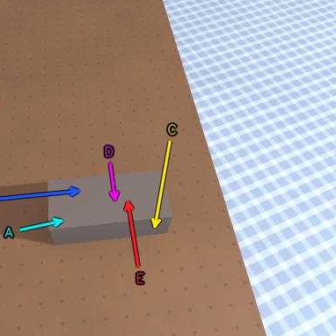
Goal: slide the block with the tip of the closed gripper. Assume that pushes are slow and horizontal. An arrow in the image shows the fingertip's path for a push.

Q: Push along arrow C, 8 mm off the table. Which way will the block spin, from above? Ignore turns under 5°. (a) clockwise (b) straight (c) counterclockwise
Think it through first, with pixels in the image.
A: The push goes from (169, 141) to (154, 226).
In the image, it goes mostly down.
The center of mass is at (108, 207).
The push's line passes right of the center of mass.
Pushing down, right of the center of mass, turns it clockwise.
Answer: a
